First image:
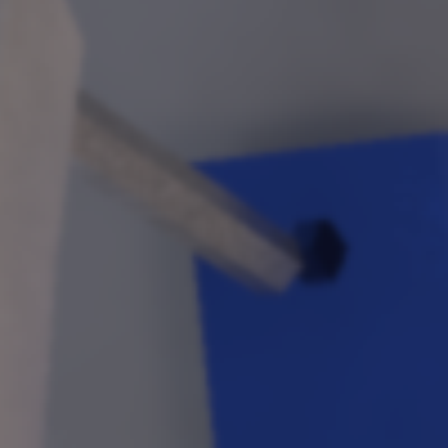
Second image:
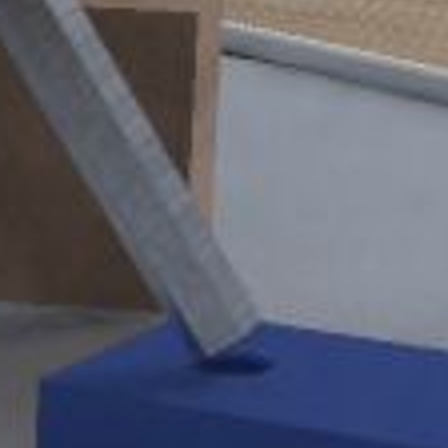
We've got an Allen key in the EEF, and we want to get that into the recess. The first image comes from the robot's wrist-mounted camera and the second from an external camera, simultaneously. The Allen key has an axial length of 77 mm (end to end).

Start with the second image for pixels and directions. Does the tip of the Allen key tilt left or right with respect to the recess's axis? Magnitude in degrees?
right, 33°
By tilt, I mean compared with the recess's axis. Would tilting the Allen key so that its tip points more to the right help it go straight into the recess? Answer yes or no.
no
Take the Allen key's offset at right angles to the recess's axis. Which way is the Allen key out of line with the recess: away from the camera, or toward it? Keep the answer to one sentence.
It is out of line toward the camera.
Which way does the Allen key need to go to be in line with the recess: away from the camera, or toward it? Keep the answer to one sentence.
It needs to go away from the camera.
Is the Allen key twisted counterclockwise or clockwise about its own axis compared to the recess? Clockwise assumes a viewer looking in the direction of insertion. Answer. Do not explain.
clockwise
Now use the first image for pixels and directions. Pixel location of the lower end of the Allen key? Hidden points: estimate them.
(278, 267)
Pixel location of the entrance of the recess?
(313, 251)
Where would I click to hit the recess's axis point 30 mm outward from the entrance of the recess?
(198, 276)
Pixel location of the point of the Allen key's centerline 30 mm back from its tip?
(106, 151)
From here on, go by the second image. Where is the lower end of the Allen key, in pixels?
(229, 342)
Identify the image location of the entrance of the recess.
(229, 362)
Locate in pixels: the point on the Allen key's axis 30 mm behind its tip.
(62, 60)
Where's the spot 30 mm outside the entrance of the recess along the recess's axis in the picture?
(249, 41)
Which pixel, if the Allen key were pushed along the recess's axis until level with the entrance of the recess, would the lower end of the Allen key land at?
(227, 372)
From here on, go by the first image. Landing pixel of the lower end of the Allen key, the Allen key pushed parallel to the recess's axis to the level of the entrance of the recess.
(288, 265)
